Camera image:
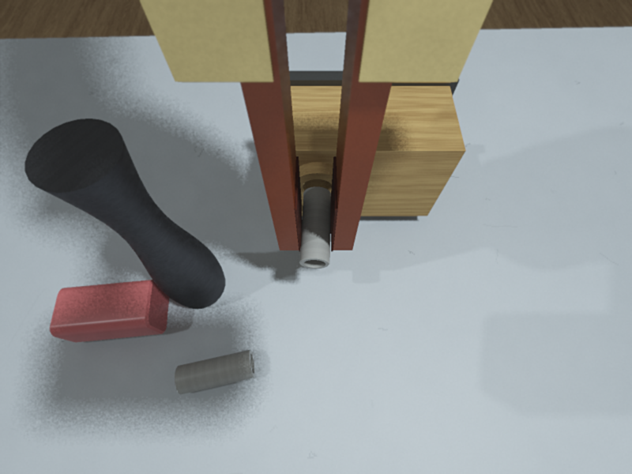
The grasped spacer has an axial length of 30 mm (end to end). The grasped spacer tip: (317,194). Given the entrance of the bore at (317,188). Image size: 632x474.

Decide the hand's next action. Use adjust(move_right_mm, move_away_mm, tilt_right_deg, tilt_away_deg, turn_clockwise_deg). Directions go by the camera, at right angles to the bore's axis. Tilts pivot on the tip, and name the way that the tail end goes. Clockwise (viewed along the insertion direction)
adjust(0.0, 0.1, 2, -1, 0)

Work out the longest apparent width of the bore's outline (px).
28

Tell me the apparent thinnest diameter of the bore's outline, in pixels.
16

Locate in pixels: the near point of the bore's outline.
(317,180)

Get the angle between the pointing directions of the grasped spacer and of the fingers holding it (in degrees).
91

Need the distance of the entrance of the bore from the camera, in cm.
14.2 cm

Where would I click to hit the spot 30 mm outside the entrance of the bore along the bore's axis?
(317,255)

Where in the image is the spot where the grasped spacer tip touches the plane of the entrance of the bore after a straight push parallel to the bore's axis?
(317,188)

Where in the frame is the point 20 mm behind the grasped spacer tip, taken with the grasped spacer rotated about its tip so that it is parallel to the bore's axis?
(317,238)
